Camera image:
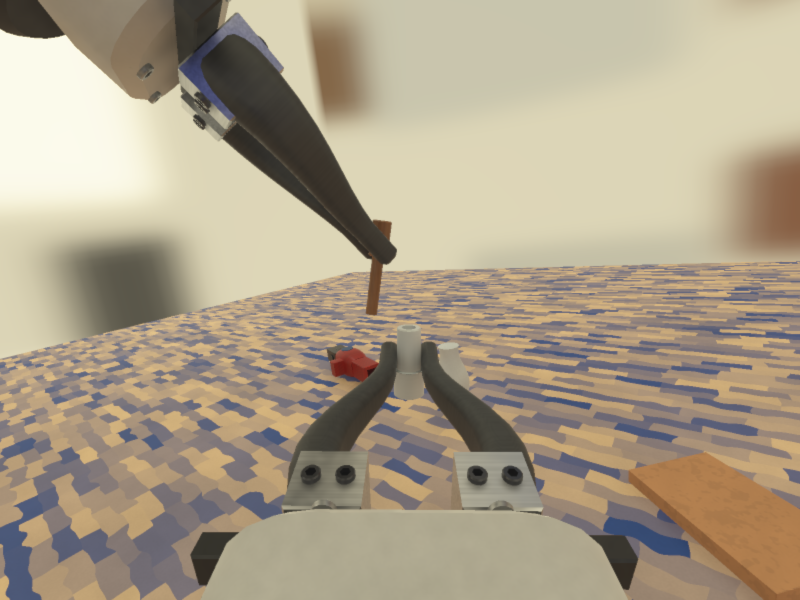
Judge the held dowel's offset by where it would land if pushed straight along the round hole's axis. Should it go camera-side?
Yes.
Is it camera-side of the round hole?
No.
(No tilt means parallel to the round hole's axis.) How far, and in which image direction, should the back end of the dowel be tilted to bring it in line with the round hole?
8° to the left
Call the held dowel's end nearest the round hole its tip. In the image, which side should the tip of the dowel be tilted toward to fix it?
Right
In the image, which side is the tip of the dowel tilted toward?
Left
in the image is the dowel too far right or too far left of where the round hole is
too far left
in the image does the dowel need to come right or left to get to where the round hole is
right
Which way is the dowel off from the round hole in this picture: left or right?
left
